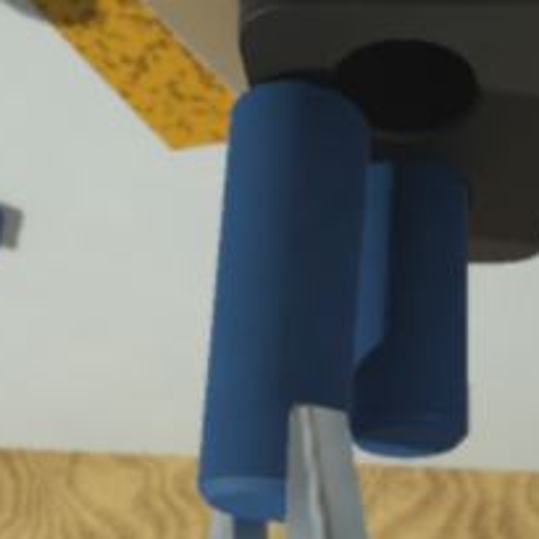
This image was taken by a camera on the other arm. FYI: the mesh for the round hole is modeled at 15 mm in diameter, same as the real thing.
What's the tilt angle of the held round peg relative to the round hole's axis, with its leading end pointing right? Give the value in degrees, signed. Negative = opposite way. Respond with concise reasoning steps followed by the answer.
Leading end at (301, 117)
30 mm back along its center line: (279, 390)
If it were straight, that would be at (297, 389)
The difference has a component of 18.4 px left
At about 9.81 px/mm, that's 18.4 / 9.81 = 1.9 mm
Its rear end leans asin(1.9 / 30) = 4° that way, so its leading end points right
So: 4
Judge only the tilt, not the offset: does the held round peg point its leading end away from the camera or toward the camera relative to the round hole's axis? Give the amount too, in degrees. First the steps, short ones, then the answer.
Leading end at (301, 117)
30 mm back along its center line: (279, 390)
If it were straight, that would be at (297, 389)
The difference has a component of 1.2 px away from the camera
At about 3.59 px/mm, that's 1.2 / 3.59 = 0.3 mm
Its rear end leans asin(0.3 / 30) = 1° that way, so its leading end points toward the camera
So: Toward, 1°
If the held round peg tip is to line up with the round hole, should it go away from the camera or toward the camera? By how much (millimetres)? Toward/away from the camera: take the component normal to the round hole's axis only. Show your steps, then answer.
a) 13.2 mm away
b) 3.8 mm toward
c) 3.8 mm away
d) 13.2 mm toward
Leading end at (301, 117), round hole at (404, 94)
Gap along the axis ≈ 0.5 mm
Pushed straight in, it lands at (301, 112)
Its miss has a component of 23.0 px away from the camera
Scale that way ≈ 6.12 px/mm
Offset = 23.0 / 6.12 = 3.8 mm
So: b
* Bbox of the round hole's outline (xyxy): [332, 44, 477, 138]
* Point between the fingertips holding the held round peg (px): (278, 433)
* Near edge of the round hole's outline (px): (409, 43)
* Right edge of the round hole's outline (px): (476, 97)
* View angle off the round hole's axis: 55°
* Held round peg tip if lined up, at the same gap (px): (404, 99)
